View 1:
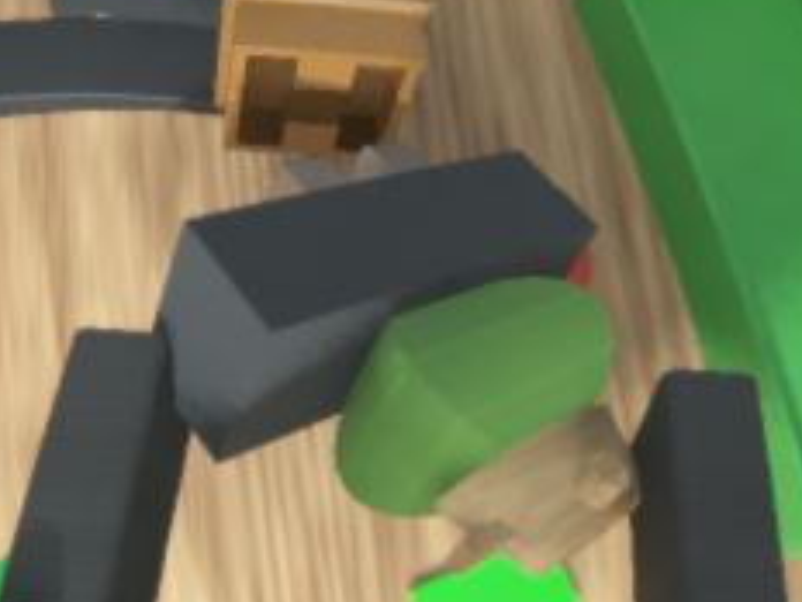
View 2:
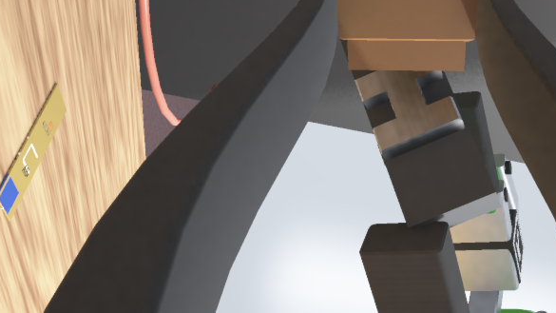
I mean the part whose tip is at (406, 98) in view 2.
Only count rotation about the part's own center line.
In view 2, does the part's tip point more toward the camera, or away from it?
Toward

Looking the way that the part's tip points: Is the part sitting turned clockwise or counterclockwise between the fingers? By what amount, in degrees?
26° clockwise

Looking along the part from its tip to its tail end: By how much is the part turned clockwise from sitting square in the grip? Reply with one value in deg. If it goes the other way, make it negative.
-26

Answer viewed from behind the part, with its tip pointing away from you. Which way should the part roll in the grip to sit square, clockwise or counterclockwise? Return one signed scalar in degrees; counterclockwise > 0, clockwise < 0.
26
